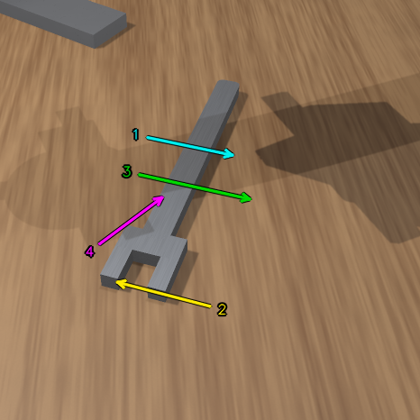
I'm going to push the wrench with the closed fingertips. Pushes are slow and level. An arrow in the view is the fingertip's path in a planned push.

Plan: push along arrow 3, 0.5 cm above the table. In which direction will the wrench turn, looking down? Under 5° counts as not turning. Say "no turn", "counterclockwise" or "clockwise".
counterclockwise
